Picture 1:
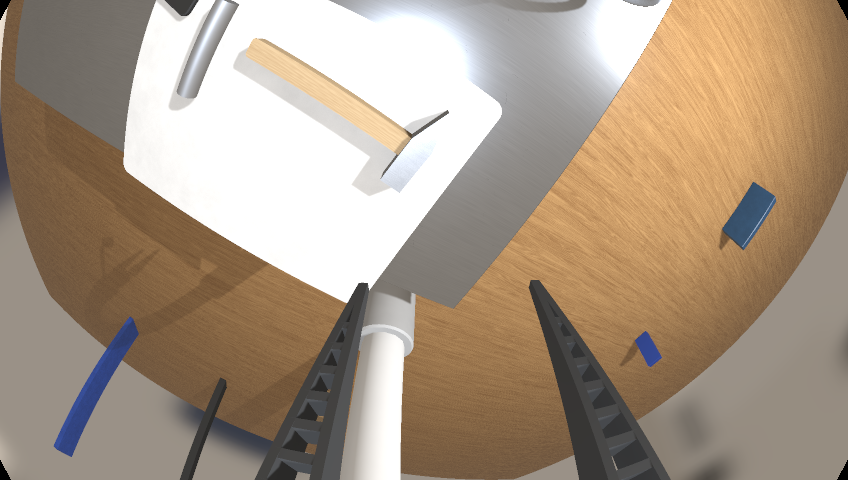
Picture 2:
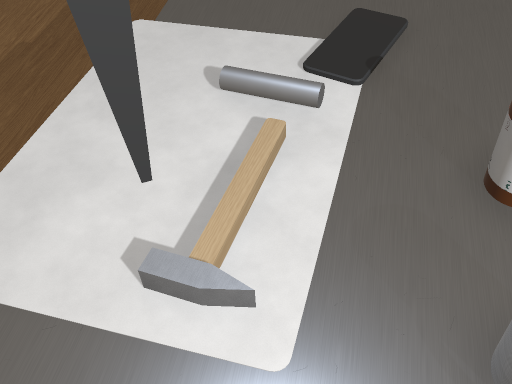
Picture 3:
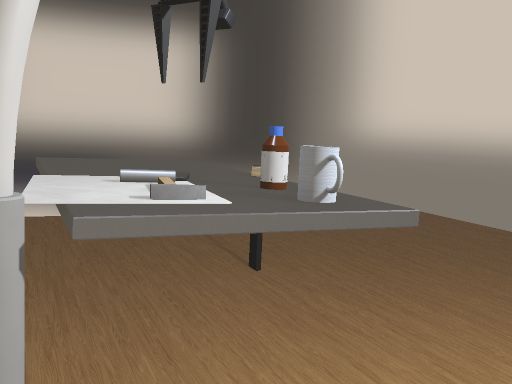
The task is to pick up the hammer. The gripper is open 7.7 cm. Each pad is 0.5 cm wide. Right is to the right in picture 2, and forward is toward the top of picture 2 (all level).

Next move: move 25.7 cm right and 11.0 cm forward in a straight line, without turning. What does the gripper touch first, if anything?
Nothing
